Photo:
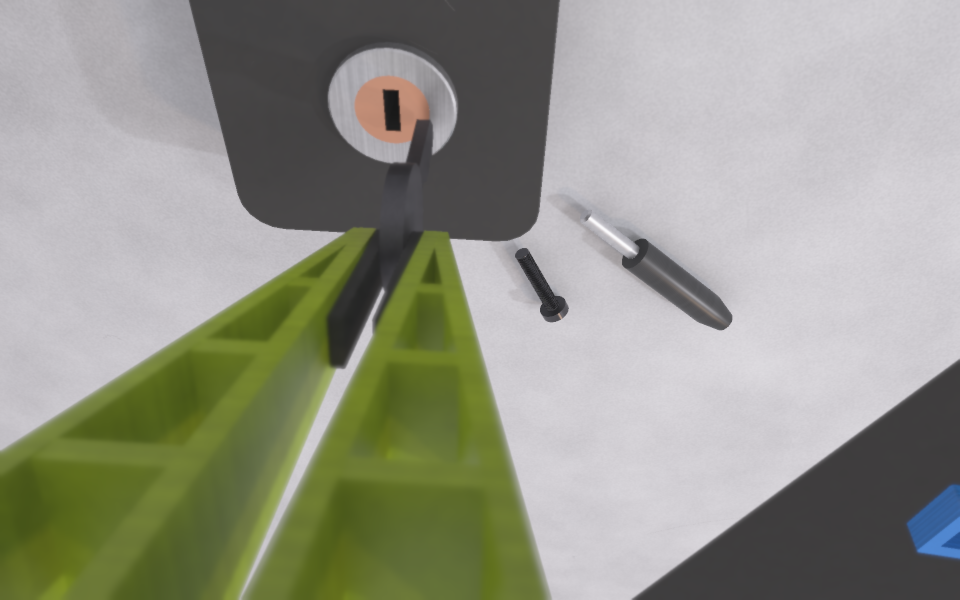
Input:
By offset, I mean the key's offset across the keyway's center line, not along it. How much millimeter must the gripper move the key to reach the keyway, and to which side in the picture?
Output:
7.1 mm to the left
